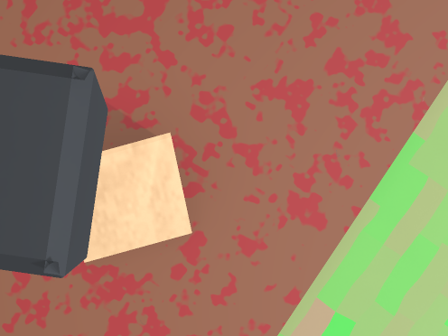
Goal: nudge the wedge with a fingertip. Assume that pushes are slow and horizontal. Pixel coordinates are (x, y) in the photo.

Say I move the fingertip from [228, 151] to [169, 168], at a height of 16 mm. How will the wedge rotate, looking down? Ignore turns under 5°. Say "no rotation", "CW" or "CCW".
no rotation
